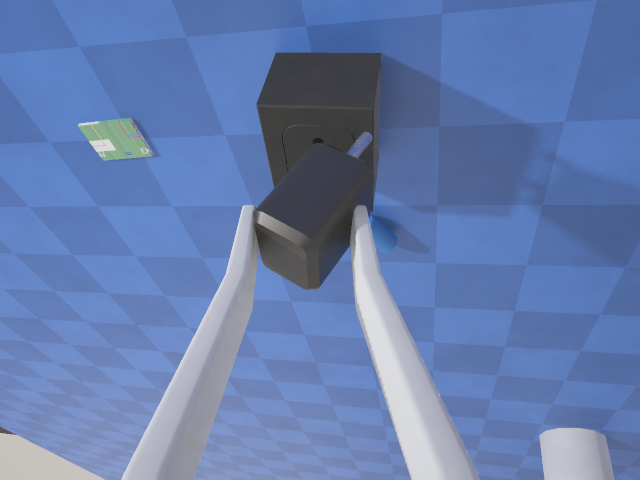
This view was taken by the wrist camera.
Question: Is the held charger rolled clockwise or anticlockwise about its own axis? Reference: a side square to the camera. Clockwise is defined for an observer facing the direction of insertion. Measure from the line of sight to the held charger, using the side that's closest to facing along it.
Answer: Anticlockwise

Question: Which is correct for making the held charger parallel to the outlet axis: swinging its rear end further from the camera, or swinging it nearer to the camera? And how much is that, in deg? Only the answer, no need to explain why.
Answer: 7° nearer

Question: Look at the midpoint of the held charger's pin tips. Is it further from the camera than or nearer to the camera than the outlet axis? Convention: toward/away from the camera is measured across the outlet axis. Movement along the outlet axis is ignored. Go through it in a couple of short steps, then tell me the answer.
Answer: Tip at (366, 153), outlet at (320, 160)
Gap along the axis ≈ 3.7 mm
Pushed straight in, it lands at (367, 147)
Its miss has a component of 21.4 px nearer to the camera
Scale that way ≈ 1.89 px/mm
Offset = 21.4 / 1.89 = 11.3 mm
=> Nearer

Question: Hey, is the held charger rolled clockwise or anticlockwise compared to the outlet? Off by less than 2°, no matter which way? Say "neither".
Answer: Clockwise

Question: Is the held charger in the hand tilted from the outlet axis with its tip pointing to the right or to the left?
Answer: Right
